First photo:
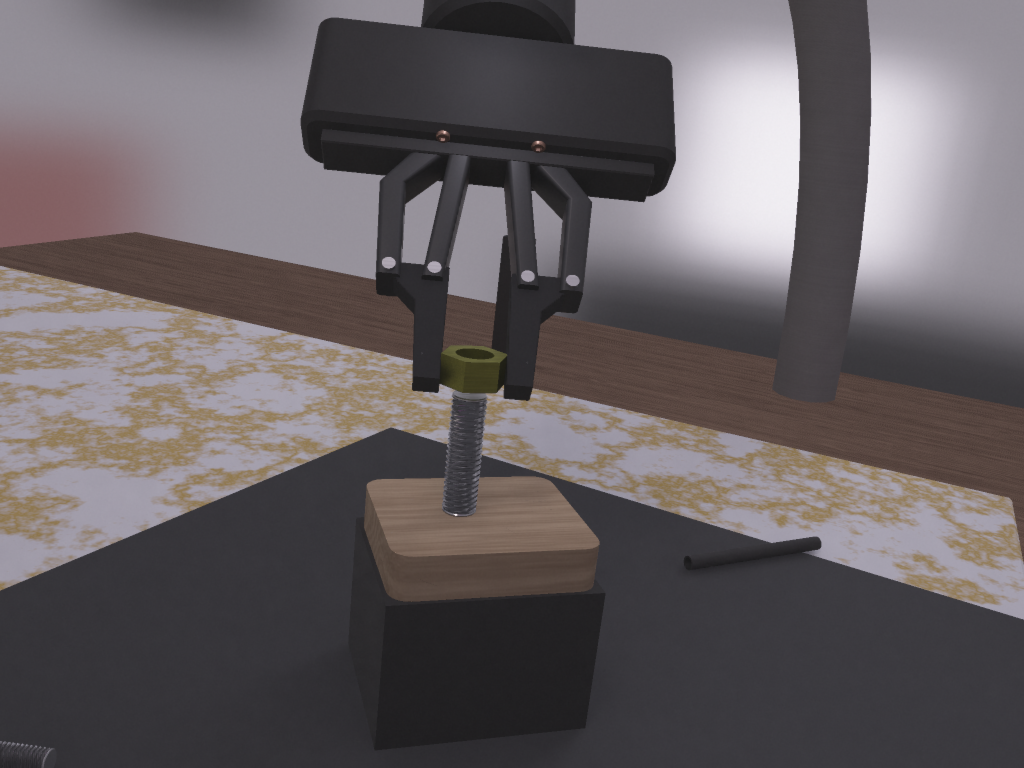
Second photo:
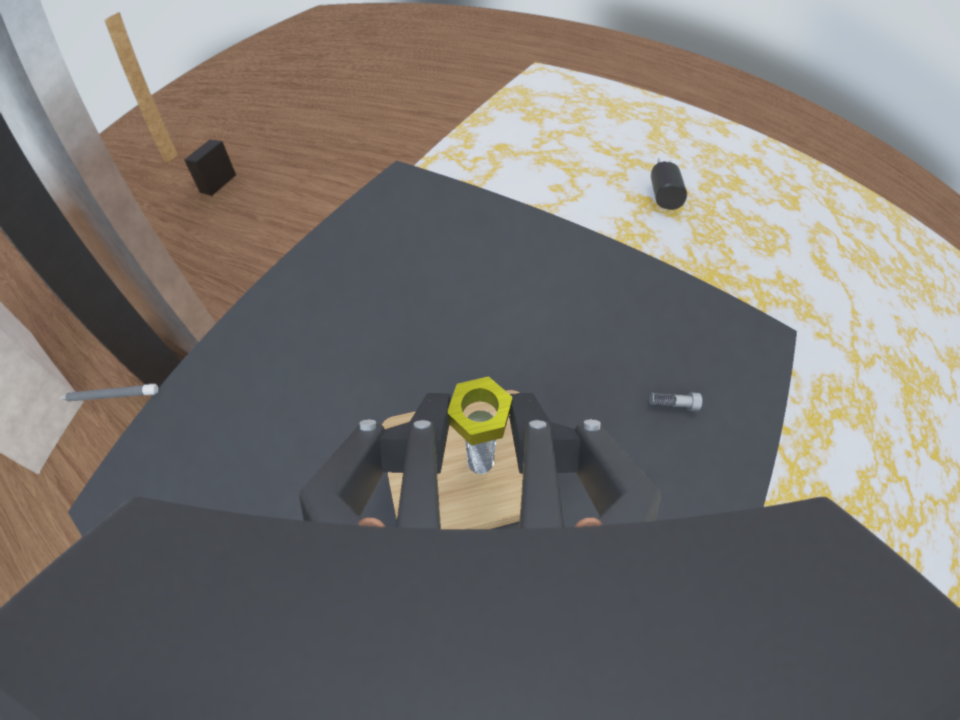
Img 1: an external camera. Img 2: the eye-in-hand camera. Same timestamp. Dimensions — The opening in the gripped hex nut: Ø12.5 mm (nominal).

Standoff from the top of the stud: 3.7 mm
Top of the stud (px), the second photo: (480,424)
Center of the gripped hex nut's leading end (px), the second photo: (480,417)
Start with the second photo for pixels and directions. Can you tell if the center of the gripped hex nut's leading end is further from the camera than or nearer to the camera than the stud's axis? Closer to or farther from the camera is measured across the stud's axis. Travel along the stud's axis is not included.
Further
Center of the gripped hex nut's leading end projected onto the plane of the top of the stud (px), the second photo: (480,421)
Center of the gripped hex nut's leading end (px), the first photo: (471,384)
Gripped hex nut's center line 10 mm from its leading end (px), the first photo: (474,354)
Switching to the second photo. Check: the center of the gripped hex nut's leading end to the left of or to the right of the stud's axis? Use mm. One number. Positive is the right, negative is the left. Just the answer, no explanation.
-0.2
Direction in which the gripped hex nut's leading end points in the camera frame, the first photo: [-0.11, 0.95, 0.29]
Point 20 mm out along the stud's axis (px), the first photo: (475,334)
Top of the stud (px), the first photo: (470,394)
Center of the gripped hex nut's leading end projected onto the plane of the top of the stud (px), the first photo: (470,395)
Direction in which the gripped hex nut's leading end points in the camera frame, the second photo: [0.00, 0.53, 0.85]
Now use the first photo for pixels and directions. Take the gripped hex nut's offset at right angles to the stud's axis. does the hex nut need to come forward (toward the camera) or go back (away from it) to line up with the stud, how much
back, 1.0 mm
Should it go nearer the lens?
No
